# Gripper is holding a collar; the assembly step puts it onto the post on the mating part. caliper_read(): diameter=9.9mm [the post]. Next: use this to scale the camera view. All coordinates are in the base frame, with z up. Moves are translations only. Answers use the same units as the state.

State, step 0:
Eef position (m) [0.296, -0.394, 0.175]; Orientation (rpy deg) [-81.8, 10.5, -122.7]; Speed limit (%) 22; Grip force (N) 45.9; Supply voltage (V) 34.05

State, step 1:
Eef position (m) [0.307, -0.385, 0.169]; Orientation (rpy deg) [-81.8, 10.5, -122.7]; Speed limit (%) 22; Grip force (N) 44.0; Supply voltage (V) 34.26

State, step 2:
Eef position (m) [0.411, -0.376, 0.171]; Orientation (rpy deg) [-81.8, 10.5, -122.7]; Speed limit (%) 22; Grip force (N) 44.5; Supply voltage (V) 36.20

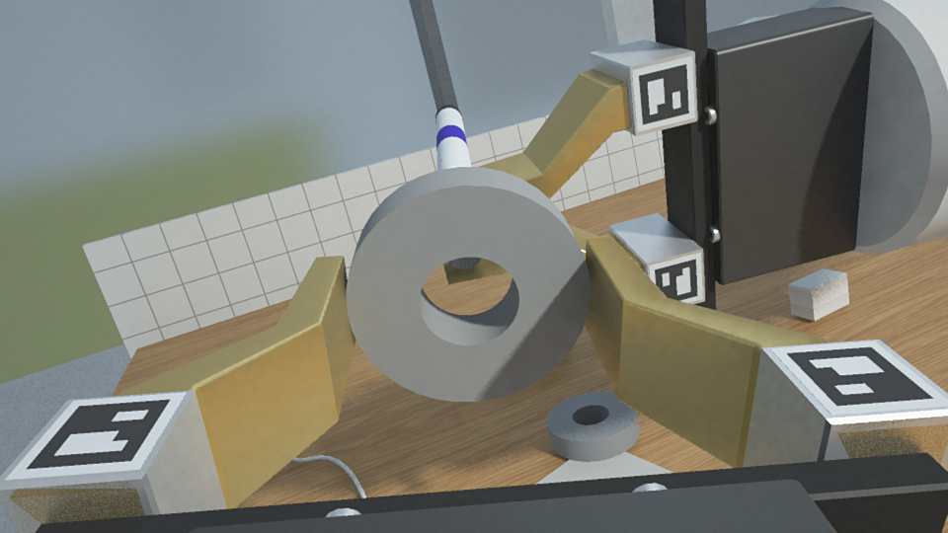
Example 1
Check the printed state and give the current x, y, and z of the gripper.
[0.411, -0.376, 0.171]
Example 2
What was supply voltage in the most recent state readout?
36.20 V
